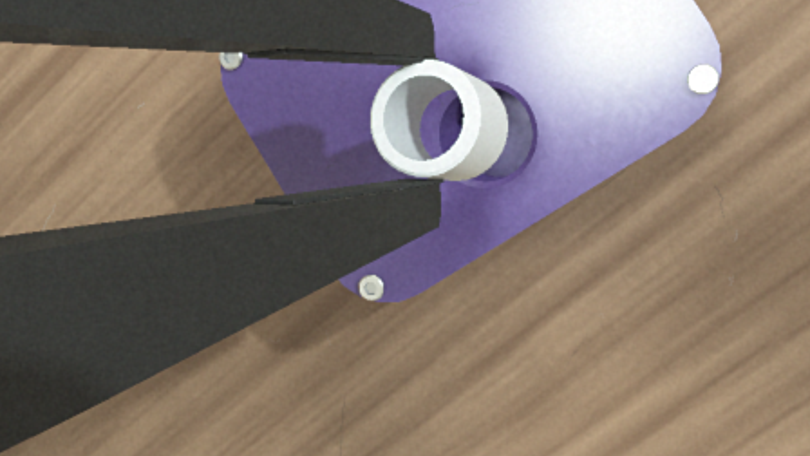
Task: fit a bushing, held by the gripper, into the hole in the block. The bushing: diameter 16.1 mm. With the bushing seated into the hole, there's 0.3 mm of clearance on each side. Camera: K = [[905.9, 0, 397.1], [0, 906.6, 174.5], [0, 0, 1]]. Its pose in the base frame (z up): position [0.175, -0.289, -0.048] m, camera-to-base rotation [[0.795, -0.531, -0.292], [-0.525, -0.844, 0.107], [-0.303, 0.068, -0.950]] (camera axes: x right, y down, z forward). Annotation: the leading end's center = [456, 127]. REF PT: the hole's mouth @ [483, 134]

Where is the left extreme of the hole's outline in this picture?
[437, 134]
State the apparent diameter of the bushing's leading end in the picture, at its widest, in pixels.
106
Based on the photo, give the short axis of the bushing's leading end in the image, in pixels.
100
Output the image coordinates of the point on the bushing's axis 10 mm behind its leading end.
[434, 121]
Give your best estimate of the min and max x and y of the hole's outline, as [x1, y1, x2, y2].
[437, 86, 531, 181]
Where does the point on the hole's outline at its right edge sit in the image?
[531, 134]
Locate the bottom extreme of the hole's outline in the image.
[483, 182]
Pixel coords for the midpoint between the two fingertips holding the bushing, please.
[423, 121]
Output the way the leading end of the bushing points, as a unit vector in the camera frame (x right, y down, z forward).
[0.37, 0.05, 0.93]
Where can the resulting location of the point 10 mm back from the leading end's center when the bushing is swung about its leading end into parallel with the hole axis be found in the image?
[439, 129]
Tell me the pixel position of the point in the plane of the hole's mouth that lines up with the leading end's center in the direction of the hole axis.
[486, 125]
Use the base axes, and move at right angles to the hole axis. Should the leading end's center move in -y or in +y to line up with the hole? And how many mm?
1.0 mm -y
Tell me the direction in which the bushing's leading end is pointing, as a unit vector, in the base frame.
[0.00, -0.14, -0.99]
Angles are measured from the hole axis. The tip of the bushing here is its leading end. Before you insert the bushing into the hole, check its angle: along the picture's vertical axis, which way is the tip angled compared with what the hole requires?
Down
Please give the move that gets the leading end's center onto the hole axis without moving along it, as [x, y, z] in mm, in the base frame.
[-1.3, -1.0, 0.0]
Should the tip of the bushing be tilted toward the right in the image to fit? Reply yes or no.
no
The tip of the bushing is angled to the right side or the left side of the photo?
It is angled to the right side.
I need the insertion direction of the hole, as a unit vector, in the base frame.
[0.00, 0.00, -1.00]
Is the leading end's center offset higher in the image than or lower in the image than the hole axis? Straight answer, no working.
higher
